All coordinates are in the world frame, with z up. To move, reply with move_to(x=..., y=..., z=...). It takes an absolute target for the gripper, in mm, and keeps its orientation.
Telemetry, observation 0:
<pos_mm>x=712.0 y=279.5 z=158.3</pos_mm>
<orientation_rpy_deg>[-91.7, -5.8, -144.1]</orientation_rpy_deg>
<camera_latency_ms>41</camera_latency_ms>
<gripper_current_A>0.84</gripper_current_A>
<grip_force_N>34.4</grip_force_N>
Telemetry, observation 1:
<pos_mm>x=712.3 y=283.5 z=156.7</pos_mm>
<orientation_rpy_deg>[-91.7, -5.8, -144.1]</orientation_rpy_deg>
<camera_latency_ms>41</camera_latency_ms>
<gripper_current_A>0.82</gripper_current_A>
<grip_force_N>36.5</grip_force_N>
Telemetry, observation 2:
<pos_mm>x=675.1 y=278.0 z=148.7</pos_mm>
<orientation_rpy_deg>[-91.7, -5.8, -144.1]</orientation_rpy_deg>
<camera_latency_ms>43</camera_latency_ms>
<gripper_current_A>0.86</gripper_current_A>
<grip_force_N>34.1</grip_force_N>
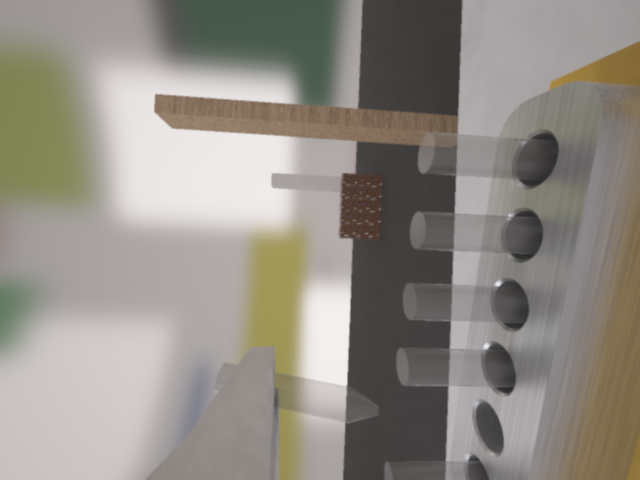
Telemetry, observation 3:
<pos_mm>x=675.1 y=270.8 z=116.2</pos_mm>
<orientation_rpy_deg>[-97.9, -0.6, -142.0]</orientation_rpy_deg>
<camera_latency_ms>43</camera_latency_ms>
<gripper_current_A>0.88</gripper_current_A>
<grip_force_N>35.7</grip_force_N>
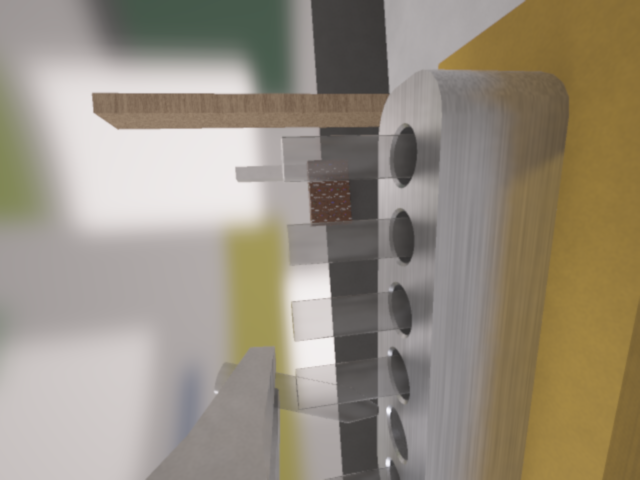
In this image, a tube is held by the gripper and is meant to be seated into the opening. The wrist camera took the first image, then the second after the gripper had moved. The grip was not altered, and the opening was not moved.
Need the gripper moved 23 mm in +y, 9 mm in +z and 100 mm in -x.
move_to(x=575.1, y=293.8, z=125.2)
